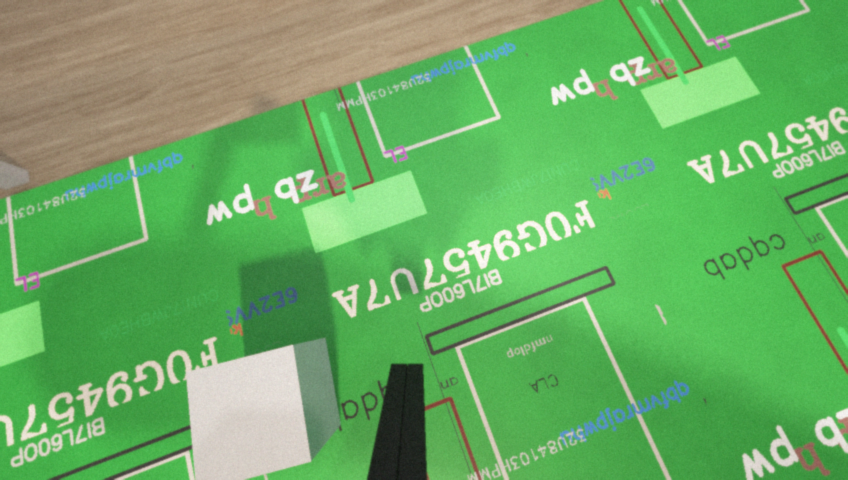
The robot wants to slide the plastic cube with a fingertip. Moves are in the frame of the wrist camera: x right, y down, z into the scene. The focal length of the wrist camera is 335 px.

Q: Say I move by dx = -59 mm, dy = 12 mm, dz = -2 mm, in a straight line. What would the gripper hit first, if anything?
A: The plastic cube

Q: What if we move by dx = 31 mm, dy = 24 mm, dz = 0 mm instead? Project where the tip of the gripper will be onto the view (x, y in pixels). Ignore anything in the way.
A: (476, 425)

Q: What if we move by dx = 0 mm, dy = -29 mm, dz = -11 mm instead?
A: (406, 311)

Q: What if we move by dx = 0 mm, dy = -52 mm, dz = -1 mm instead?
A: (407, 255)

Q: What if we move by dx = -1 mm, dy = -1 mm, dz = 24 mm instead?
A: (407, 352)

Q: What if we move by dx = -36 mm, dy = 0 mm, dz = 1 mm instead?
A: (328, 371)
